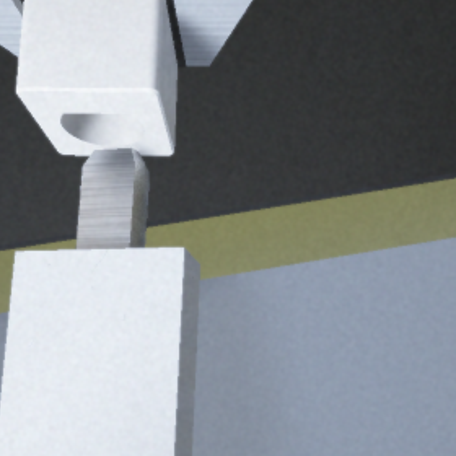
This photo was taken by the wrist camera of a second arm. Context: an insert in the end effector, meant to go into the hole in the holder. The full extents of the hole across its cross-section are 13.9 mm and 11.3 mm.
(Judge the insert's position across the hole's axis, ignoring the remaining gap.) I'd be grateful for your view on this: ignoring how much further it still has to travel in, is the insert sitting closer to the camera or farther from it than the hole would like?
farther
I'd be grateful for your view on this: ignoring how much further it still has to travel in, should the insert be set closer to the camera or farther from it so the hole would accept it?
closer
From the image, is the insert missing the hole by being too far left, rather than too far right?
No
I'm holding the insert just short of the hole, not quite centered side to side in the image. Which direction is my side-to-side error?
Rightward.
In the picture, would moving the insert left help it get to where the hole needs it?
Yes
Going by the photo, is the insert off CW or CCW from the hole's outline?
It's off 10° CCW.
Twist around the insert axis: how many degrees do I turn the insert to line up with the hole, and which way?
10°, clockwise
